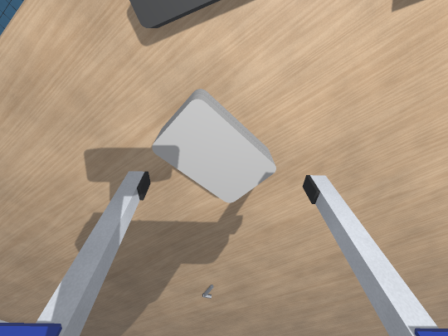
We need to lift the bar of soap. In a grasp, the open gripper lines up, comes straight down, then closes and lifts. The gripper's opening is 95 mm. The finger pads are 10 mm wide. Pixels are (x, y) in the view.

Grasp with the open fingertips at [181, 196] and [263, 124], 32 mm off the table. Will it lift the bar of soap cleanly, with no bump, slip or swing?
No
